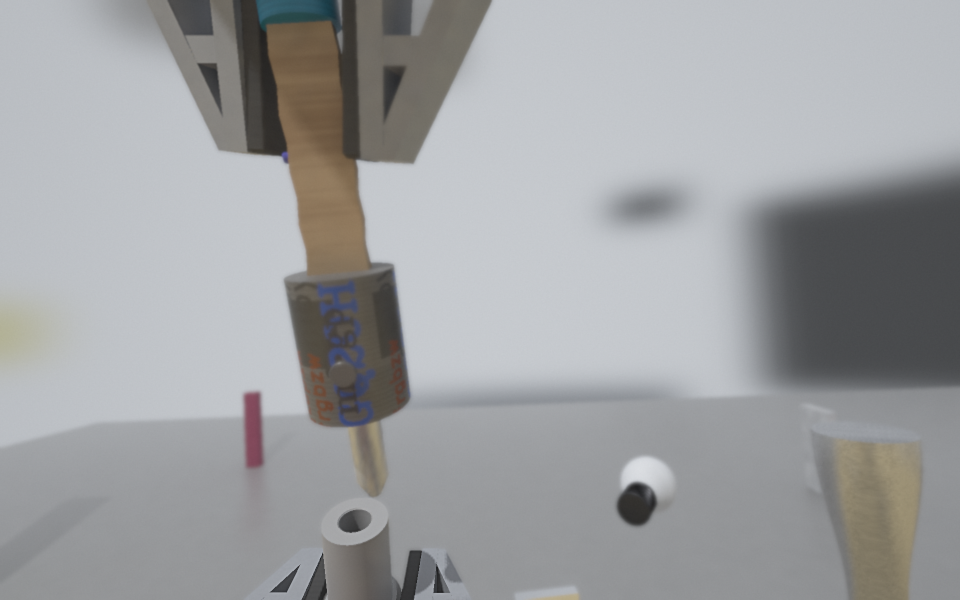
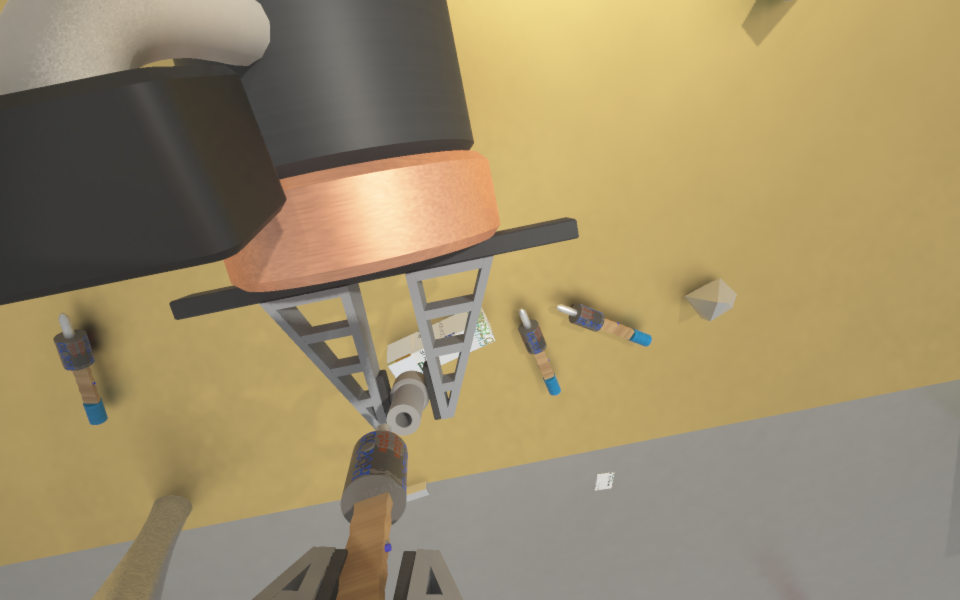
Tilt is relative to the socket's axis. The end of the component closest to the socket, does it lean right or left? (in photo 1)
It leans right.

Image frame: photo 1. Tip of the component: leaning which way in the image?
Right

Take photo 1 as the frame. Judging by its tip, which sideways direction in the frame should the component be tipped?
Left

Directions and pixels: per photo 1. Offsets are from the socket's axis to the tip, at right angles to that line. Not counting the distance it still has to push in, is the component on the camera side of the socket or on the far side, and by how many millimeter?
On the camera side, 3.7 mm.

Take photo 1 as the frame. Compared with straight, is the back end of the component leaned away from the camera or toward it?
Away from the camera

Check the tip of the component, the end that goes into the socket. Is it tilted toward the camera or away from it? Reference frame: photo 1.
Toward the camera

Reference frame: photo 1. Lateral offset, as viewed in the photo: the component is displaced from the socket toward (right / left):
Right
